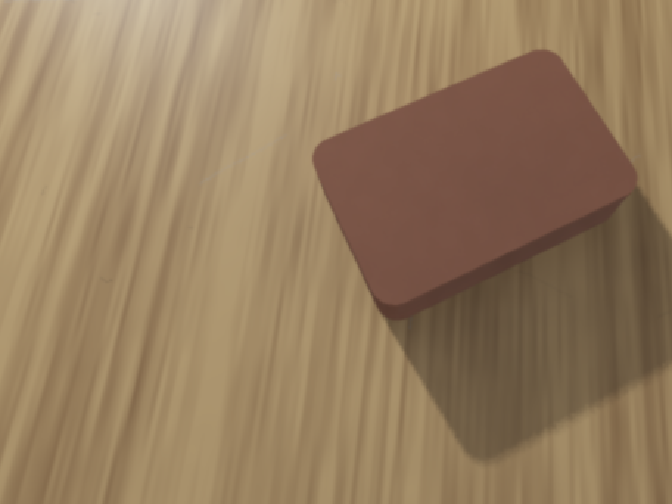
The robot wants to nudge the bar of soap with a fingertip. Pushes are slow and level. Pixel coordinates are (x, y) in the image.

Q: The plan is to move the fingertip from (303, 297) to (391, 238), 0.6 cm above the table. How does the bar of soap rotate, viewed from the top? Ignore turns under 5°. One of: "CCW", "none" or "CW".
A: none
